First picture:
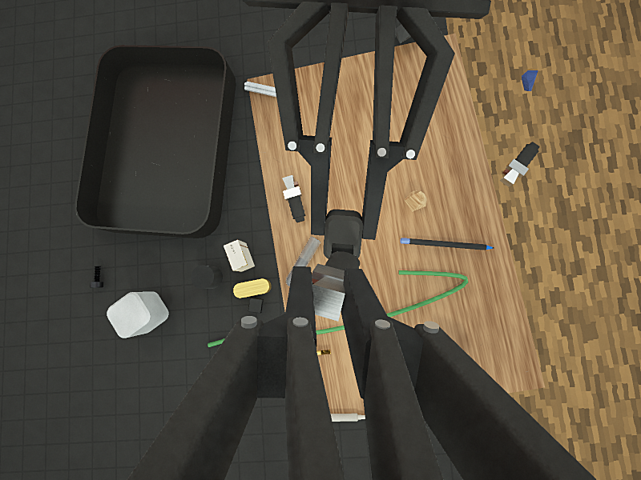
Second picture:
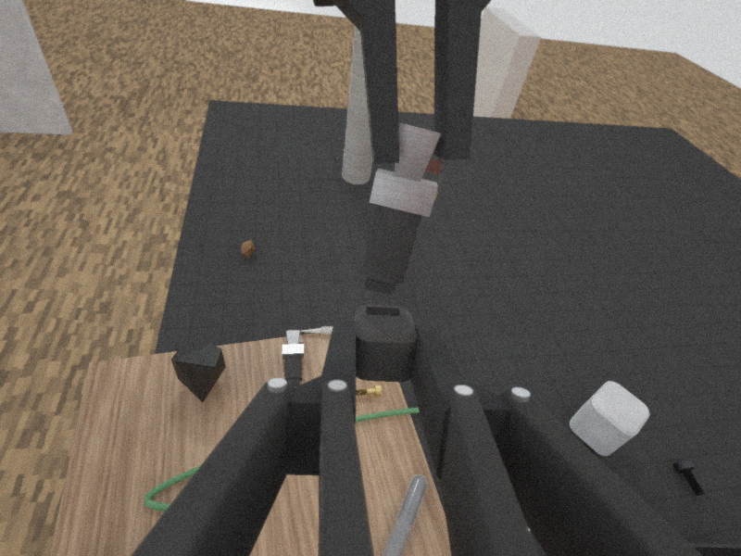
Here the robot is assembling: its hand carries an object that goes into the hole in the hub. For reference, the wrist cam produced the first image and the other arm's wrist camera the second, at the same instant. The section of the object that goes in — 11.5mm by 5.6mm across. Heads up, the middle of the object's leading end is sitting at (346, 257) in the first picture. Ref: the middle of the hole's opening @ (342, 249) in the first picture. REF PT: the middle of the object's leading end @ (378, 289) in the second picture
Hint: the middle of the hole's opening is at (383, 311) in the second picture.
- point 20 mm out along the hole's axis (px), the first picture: (342, 261)
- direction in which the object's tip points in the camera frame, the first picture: [0.21, -0.27, 0.94]
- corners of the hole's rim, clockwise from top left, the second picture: (366, 306), (399, 308), (401, 316), (366, 314)
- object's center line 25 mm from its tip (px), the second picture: (394, 227)
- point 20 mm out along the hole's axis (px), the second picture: (387, 262)
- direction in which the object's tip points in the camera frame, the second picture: [-0.22, 0.91, 0.36]
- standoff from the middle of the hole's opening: 8.1 mm
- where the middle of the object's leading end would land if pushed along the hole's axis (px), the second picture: (377, 309)
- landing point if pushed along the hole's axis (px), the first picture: (346, 252)
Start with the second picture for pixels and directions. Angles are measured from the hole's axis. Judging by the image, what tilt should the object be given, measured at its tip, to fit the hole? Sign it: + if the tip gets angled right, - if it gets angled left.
9°
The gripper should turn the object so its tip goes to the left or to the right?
So the tip goes to the right.
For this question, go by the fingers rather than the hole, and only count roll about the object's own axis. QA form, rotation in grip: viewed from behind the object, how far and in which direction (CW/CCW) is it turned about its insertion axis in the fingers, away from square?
8° CW
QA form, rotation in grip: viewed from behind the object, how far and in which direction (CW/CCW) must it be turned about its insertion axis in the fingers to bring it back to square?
8° CCW
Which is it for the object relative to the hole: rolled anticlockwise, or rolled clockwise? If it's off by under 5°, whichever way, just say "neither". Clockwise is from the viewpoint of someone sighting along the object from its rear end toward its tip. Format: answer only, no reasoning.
clockwise
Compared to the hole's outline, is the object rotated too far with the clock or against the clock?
with
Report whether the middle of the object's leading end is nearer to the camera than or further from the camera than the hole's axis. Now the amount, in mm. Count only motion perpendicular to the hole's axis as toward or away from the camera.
further, 1.4 mm
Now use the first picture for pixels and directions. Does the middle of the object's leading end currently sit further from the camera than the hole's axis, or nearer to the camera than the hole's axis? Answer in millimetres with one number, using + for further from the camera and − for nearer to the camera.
1.8
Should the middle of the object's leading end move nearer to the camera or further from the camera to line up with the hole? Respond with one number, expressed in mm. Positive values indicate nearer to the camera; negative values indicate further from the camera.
1.8
